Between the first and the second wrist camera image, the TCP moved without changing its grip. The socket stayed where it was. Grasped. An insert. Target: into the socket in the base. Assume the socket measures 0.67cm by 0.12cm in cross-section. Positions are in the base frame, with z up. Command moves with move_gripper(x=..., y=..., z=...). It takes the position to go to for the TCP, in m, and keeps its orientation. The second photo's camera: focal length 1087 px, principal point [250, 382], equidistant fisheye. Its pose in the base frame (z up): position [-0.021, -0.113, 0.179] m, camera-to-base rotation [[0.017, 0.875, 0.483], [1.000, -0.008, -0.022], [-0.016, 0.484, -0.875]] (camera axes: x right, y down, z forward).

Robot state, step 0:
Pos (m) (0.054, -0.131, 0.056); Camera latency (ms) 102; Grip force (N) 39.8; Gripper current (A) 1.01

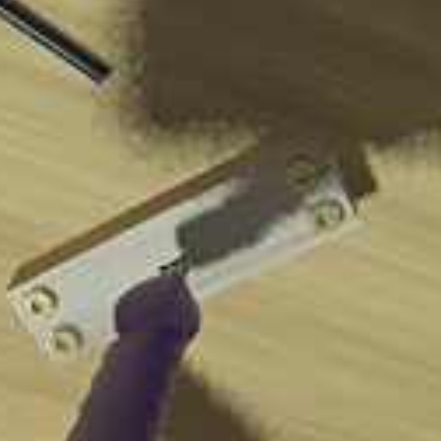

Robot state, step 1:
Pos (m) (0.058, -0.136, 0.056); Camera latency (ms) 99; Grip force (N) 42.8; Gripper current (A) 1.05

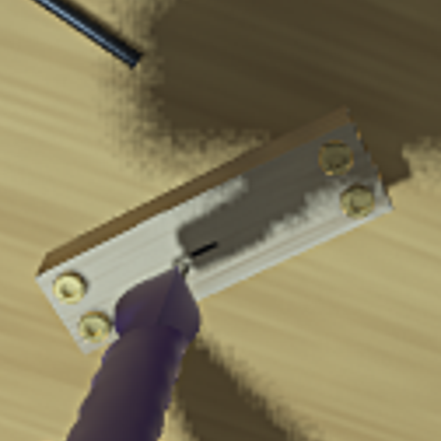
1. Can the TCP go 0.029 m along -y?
move_gripper(x=0.058, y=-0.165, z=0.056)
